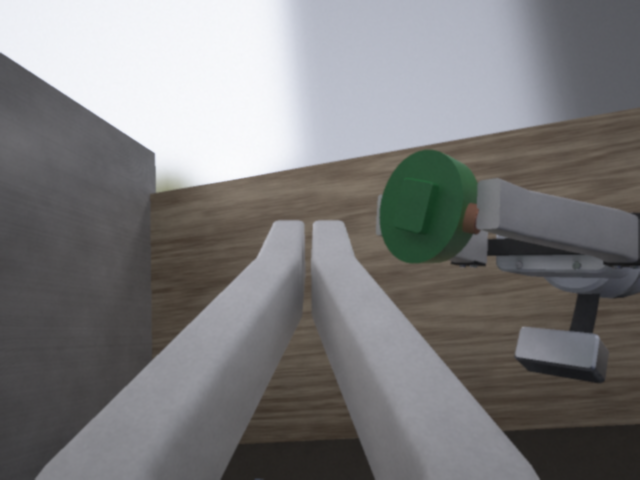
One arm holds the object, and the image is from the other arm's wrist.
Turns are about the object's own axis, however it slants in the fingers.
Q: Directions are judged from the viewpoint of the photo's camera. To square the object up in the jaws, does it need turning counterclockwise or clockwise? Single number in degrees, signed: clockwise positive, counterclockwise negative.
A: -16
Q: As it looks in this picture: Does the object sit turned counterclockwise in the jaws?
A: No
